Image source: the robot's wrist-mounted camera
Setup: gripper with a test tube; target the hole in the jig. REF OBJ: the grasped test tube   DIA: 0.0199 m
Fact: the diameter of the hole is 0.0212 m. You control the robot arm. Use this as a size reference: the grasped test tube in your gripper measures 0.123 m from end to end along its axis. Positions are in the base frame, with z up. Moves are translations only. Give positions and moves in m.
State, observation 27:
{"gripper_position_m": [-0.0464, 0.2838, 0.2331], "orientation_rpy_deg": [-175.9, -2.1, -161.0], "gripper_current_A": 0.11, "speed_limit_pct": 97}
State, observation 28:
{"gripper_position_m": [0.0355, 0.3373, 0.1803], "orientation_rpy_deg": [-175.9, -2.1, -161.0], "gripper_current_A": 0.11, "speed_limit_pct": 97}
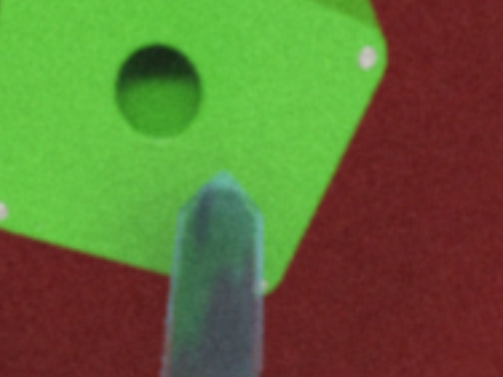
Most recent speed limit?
97%
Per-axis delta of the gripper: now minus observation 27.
[0.0819, 0.0535, -0.0528]
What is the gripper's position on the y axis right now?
0.3373 m
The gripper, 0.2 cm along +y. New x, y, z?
[0.0355, 0.3393, 0.1803]
